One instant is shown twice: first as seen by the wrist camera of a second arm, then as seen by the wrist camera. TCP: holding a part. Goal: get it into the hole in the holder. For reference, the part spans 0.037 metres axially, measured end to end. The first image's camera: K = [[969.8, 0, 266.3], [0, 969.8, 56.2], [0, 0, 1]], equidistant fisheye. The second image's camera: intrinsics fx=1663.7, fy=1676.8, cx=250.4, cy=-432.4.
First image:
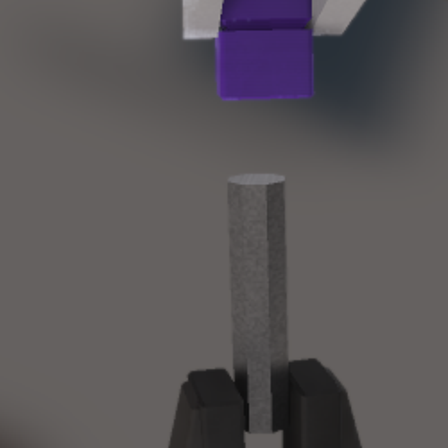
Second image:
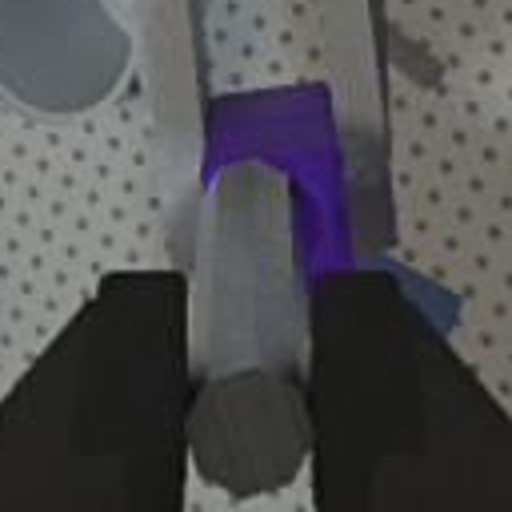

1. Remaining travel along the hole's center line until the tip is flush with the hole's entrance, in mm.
11.1 mm
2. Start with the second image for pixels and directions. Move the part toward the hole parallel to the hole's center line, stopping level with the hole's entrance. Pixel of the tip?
(250, 167)
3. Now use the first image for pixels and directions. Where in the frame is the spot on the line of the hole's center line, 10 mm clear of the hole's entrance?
(265, 165)
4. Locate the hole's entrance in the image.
(263, 96)
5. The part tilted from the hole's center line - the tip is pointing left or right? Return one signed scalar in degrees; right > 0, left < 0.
0
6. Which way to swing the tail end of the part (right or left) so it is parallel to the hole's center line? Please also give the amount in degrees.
0°
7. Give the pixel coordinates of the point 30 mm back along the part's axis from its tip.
(261, 378)
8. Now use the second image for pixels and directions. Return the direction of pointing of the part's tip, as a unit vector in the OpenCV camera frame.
[0.00, 0.00, 1.00]
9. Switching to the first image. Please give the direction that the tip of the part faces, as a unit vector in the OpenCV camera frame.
[-0.02, -1.00, -0.07]
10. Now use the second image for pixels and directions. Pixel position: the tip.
(249, 207)
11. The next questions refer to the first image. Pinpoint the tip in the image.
(256, 178)
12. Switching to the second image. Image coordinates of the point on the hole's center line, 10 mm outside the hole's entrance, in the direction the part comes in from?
(278, 265)
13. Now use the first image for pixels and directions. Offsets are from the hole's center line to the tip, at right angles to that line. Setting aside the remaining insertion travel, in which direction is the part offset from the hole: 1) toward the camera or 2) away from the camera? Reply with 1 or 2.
1
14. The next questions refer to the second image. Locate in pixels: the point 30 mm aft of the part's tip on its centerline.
(249, 377)
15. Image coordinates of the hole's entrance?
(277, 225)
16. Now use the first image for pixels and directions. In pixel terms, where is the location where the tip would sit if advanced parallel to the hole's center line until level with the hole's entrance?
(254, 99)
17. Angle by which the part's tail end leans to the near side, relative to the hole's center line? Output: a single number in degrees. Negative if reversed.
-3
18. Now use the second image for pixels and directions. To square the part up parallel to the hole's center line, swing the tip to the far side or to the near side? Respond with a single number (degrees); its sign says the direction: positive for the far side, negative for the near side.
3
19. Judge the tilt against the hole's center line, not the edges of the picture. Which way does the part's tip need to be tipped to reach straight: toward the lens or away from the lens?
Away from the lens, by 3°.
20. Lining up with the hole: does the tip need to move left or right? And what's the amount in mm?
right, 2.5 mm
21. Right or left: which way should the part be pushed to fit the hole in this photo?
It should be pushed to the right.
